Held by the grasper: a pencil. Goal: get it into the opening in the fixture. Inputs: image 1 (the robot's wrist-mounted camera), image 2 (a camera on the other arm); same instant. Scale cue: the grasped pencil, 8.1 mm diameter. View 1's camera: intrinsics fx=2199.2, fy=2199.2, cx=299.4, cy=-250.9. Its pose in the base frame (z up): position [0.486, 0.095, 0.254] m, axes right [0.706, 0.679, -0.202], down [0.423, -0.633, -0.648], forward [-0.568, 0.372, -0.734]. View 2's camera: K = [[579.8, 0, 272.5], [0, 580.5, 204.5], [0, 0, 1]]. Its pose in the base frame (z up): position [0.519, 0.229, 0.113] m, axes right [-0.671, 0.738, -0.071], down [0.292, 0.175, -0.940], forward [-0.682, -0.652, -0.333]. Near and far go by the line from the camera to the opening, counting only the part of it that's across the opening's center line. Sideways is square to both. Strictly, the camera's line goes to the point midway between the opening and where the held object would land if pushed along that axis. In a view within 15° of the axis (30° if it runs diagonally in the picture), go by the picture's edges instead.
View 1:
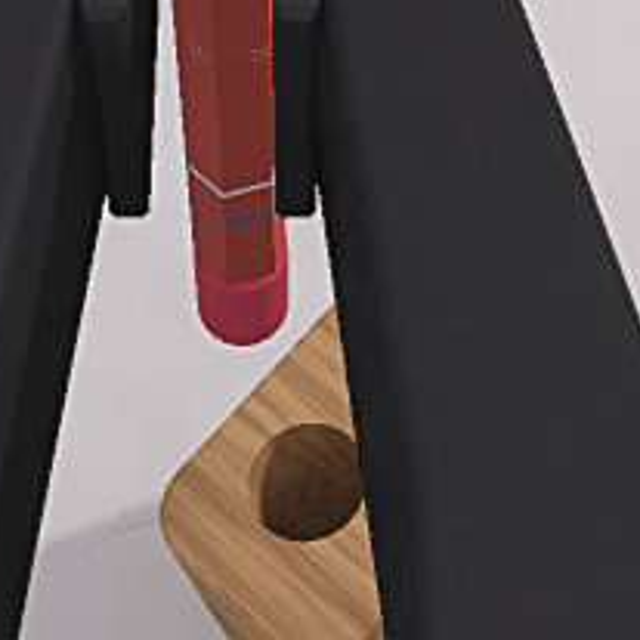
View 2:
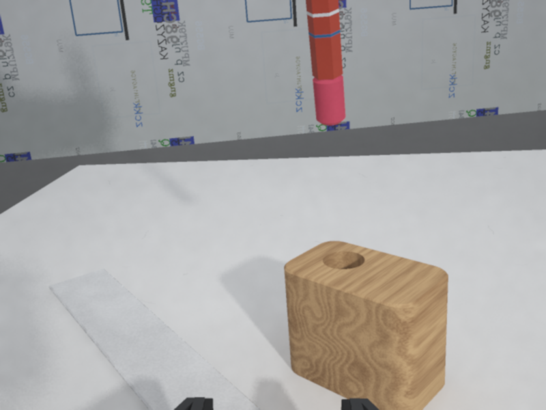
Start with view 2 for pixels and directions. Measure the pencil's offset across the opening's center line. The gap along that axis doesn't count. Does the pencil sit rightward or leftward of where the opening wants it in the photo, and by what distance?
Leftward, 2.2 mm
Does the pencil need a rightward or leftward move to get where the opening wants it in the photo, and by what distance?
Rightward, 2.2 mm
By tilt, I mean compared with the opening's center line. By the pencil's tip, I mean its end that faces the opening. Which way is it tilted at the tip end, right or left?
right
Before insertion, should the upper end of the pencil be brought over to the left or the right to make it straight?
right
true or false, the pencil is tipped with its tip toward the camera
false
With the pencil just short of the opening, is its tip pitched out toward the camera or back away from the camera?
Back away from the camera
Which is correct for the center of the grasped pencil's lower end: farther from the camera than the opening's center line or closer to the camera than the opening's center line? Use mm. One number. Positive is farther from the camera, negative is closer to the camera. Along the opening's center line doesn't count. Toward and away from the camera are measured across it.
-3.4
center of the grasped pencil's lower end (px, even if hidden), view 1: [243, 307]
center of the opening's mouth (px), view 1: [307, 481]
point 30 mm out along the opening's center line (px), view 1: [243, 352]
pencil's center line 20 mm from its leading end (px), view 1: [238, 205]
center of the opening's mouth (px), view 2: [343, 260]
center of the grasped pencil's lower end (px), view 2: [331, 120]
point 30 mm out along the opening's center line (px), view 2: [340, 165]
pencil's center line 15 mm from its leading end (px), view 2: [327, 67]
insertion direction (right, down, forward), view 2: [0.07, 0.94, 0.33]
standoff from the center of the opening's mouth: 43.8 mm
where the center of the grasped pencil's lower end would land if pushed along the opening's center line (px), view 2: [336, 265]
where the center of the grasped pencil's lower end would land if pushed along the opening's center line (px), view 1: [337, 503]
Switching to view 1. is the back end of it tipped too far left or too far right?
right
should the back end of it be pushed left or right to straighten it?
left
